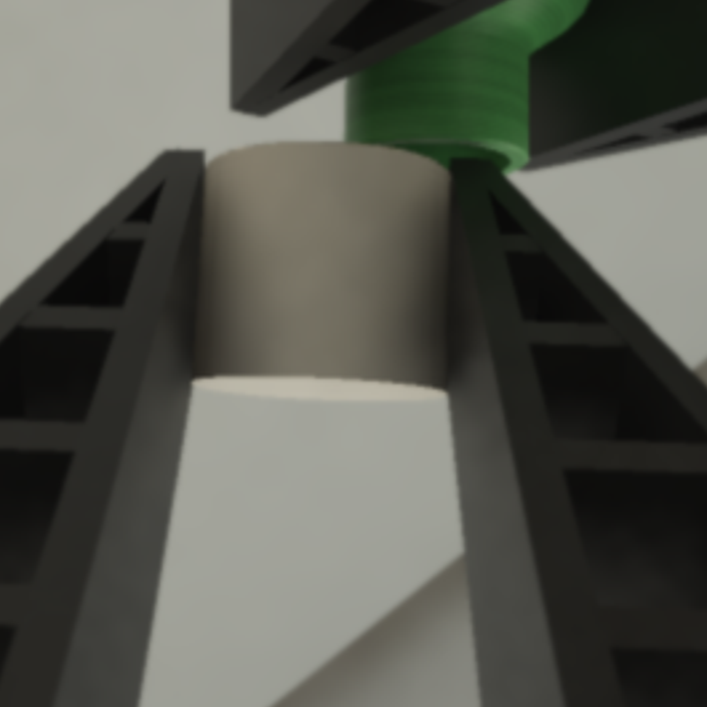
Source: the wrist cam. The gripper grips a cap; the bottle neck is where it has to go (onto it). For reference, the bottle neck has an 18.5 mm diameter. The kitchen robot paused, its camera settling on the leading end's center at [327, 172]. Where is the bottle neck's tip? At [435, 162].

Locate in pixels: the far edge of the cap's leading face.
[331, 199]
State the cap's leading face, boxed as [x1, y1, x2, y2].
[206, 140, 450, 199]
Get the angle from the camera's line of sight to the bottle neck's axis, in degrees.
76°
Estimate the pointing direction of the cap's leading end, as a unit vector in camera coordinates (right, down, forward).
[0.04, -0.96, 0.27]
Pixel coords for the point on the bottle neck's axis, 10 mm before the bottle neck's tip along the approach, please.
[434, 260]
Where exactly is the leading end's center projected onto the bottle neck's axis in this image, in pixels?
[434, 186]
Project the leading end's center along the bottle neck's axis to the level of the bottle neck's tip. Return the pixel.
[328, 147]
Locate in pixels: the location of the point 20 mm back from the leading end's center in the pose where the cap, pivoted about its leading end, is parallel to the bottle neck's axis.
[321, 382]
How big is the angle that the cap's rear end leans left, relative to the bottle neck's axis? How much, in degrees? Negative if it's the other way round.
1
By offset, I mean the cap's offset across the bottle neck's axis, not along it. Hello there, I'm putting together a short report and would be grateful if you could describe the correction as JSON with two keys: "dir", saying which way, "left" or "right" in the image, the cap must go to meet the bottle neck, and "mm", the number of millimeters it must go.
{"dir": "right", "mm": 10.5}
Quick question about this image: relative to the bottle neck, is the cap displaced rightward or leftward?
It's displaced leftward.
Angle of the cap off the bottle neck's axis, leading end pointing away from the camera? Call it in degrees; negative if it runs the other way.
0
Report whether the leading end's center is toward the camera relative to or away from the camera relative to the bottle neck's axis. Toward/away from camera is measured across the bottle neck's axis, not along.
toward
